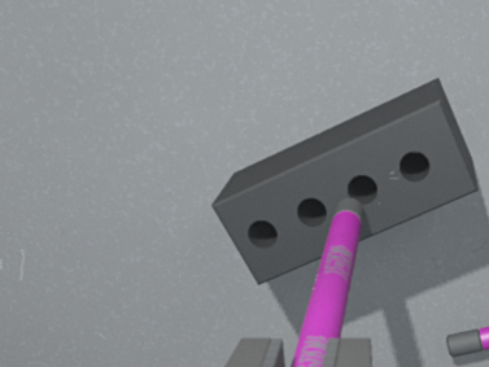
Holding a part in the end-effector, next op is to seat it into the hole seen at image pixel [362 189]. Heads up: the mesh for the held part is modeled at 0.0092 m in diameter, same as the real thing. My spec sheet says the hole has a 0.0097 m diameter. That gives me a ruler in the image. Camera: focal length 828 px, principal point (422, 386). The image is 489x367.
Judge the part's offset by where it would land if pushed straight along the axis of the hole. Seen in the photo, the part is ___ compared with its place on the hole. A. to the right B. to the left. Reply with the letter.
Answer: B
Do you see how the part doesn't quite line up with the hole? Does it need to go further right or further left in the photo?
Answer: It needs to go further right.
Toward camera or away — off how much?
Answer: 7.1 mm away from the camera.
